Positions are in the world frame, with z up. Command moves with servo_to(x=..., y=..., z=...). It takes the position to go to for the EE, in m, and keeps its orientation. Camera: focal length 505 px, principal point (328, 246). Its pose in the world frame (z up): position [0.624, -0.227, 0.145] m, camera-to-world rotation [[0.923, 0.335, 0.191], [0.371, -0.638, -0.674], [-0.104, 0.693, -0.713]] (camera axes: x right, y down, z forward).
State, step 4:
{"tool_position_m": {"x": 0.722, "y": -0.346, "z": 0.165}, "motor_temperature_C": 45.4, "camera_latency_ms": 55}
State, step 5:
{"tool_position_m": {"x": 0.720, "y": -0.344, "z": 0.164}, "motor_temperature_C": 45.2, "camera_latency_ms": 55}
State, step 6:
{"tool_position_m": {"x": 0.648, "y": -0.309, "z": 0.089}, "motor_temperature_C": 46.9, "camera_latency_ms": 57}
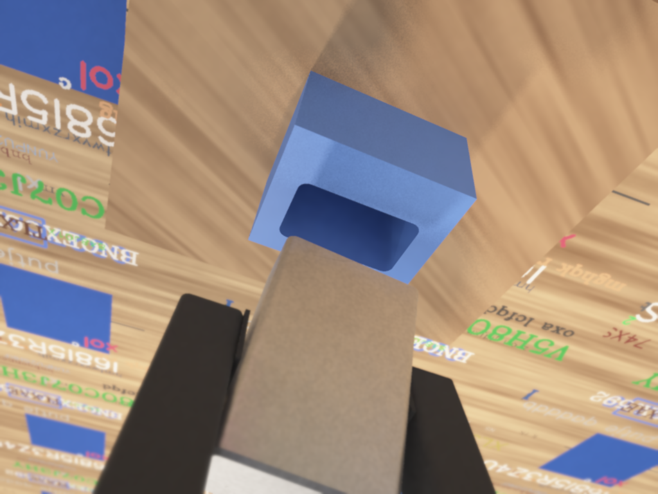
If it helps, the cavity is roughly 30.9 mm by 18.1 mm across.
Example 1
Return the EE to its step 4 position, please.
servo_to(x=0.722, y=-0.346, z=0.165)
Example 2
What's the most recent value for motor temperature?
46.9 C
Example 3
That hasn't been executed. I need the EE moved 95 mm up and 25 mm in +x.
servo_to(x=0.673, y=-0.309, z=0.184)
